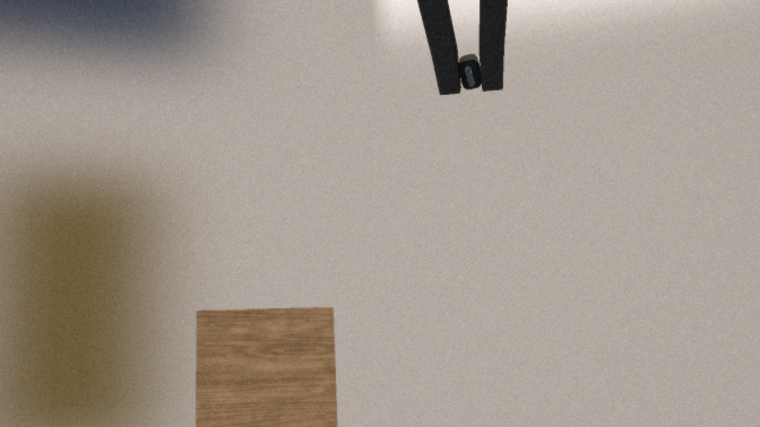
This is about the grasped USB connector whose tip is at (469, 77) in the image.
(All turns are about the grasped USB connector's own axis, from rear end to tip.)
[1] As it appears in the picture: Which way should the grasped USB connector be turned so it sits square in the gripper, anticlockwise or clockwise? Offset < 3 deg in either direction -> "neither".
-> clockwise
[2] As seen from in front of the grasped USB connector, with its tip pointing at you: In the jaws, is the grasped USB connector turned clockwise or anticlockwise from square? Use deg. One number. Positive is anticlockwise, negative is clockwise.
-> 9
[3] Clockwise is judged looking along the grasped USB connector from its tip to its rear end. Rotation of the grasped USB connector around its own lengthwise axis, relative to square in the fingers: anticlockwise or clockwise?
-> anticlockwise
